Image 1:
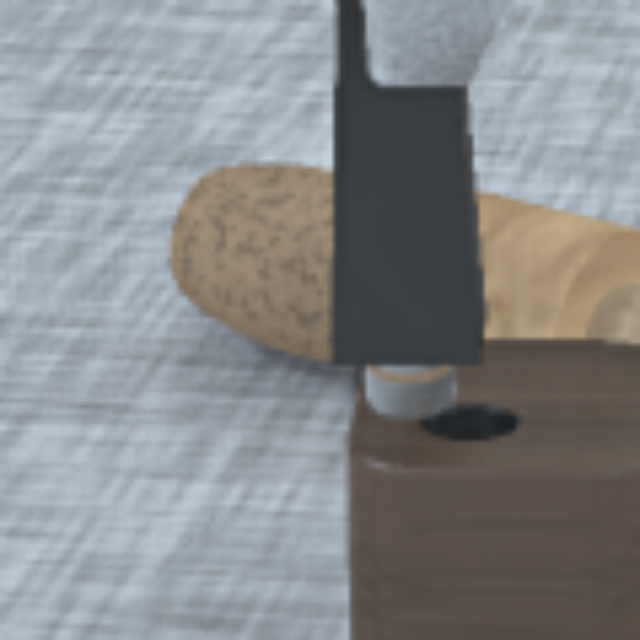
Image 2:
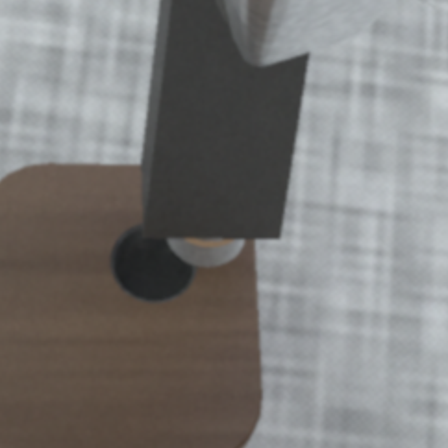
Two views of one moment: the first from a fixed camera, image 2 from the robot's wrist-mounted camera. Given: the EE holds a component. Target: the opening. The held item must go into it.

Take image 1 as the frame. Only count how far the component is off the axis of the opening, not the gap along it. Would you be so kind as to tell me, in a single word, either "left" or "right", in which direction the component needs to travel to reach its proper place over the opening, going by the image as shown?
right

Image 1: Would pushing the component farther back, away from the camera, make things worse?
No

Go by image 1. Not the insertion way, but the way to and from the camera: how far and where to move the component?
1 mm farther from the camera

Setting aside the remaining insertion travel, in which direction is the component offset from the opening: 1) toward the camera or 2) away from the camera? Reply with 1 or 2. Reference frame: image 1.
1

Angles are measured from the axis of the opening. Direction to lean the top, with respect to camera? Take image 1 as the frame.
Away from the camera.
